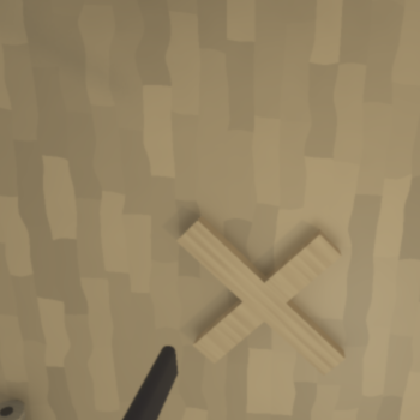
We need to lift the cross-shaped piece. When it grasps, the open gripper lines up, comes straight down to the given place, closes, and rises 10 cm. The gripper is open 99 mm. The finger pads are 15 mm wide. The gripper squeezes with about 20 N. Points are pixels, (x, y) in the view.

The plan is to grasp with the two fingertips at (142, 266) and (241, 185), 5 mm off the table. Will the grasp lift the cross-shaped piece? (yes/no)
yes
